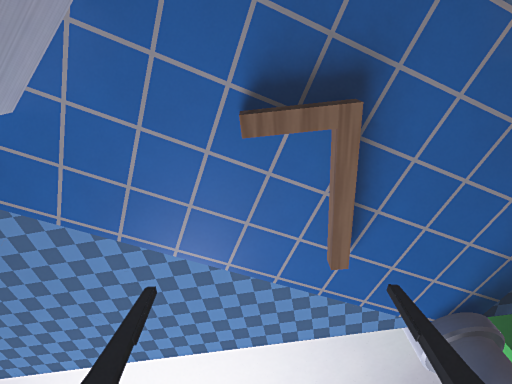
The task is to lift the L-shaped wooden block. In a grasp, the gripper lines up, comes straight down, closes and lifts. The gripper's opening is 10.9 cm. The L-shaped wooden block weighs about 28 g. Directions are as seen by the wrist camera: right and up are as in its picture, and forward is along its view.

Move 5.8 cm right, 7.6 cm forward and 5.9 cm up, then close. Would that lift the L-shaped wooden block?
Yes
